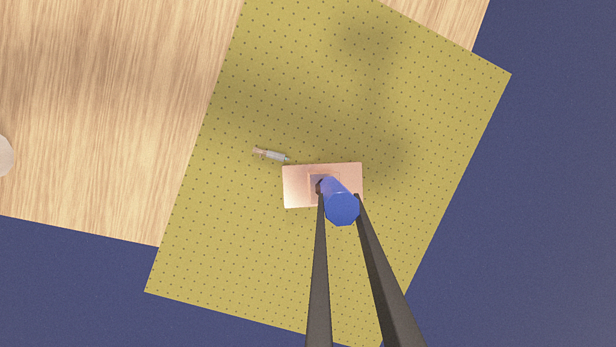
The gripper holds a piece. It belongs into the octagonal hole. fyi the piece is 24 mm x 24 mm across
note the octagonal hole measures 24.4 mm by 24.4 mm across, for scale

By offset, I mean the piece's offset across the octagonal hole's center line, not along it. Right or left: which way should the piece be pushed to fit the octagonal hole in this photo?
It should be pushed to the left.
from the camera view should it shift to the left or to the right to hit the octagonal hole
to the left
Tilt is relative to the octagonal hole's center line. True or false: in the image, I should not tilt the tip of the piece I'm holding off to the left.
False
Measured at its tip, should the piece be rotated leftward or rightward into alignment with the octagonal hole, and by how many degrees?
Leftward, 6°
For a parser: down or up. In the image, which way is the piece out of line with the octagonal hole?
up
